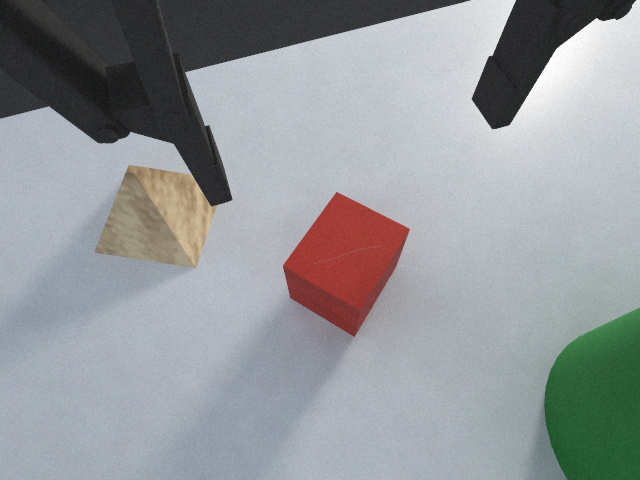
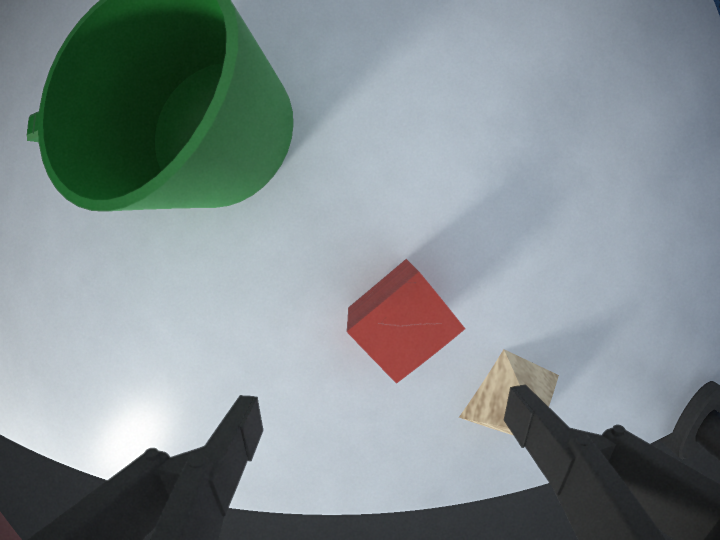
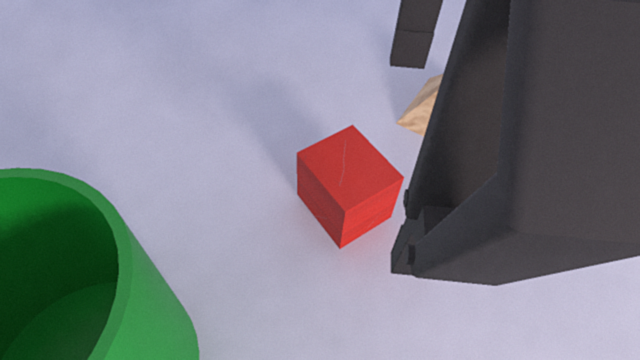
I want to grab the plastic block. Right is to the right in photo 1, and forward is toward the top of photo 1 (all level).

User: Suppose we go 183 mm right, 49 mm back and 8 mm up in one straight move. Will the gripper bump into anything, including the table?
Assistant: Yes.
